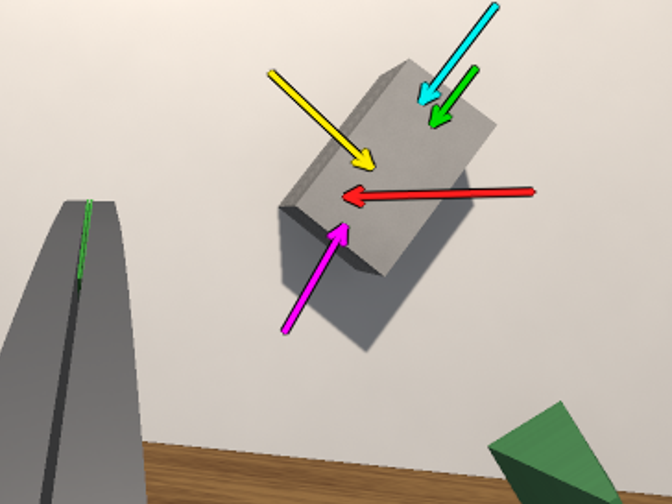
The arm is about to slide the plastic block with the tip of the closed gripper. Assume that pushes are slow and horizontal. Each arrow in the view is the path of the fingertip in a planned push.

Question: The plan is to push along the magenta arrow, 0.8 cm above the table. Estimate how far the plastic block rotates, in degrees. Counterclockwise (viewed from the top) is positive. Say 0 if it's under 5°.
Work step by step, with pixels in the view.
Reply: The push goes from (285, 331) to (344, 226).
In the view, it goes mostly up.
The center of mass is at (382, 167). Projected to the push's height, it's at (375, 169).
The push's line passes through the center of mass.
Pushing up, through the center of mass, slides it with almost no turn.
Answer: 0
